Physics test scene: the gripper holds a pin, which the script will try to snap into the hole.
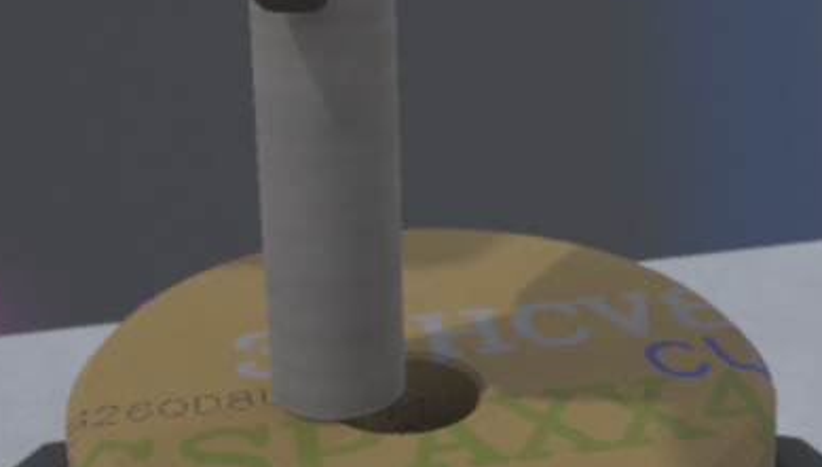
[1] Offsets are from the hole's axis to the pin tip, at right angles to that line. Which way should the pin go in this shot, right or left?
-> It should go right.
